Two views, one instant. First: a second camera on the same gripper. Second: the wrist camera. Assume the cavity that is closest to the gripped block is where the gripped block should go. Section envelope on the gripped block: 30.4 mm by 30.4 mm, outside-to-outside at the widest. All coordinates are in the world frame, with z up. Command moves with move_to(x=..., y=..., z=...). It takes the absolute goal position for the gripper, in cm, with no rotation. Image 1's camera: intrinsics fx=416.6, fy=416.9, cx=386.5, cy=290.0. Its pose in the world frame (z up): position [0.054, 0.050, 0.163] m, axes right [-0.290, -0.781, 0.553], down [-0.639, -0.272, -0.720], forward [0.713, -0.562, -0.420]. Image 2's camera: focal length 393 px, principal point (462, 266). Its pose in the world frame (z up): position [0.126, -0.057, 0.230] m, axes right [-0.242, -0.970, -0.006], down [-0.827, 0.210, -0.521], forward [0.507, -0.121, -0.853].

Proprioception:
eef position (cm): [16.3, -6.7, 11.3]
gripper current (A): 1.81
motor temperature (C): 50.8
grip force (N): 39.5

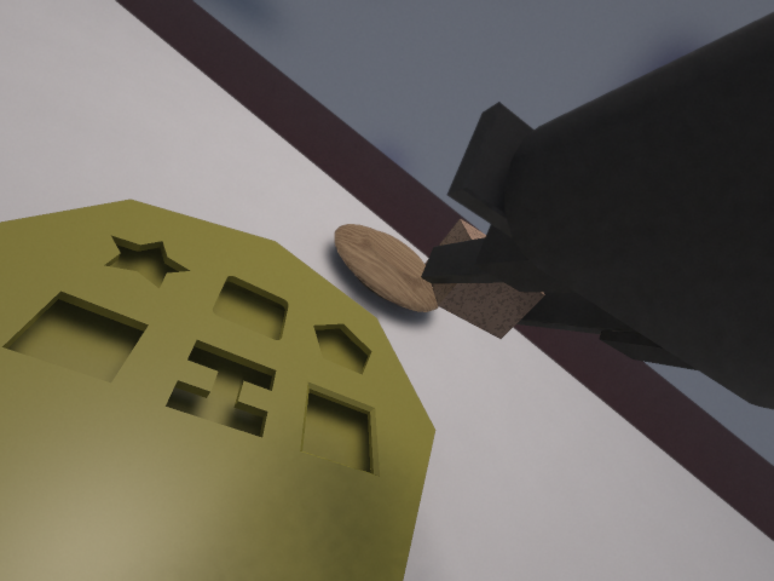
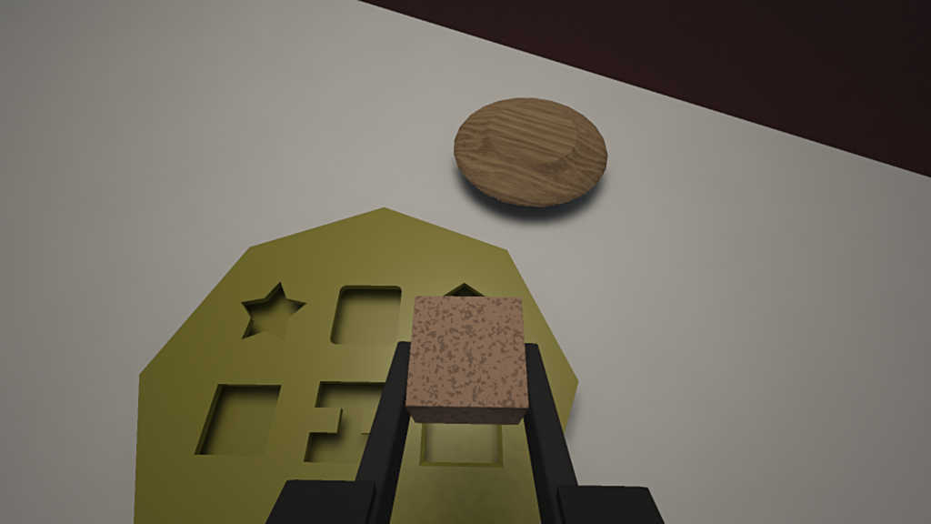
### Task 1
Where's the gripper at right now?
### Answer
[16.3, -6.7, 11.3]

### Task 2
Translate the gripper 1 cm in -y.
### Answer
move_to(x=16.3, y=-7.7, z=11.3)

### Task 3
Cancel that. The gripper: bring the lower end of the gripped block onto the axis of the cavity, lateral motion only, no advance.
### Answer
move_to(x=16.4, y=-6.5, z=11.3)
